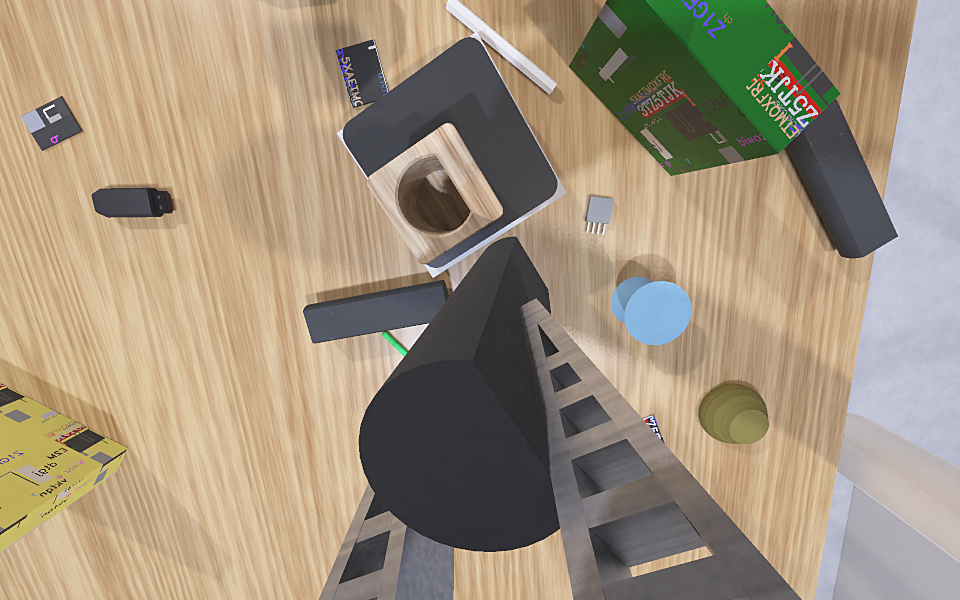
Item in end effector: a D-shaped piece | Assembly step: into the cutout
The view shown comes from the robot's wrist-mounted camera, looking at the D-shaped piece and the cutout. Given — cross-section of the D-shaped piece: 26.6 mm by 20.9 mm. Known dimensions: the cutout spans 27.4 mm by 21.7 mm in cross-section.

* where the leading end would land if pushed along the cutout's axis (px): (511, 270)
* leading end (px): (513, 274)
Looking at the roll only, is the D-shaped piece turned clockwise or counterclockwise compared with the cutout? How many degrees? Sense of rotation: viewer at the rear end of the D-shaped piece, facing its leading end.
0°
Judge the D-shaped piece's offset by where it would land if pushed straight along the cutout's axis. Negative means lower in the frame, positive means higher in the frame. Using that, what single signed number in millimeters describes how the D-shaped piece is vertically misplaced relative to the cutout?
-26.8 mm
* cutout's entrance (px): (435, 196)
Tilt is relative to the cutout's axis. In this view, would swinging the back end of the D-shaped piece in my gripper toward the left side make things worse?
Yes
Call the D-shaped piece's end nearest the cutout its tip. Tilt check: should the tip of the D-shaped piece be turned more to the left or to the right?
left
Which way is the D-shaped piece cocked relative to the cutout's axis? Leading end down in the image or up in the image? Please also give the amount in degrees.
up, 5°
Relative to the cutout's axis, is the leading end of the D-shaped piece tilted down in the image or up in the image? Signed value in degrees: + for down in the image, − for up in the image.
-5
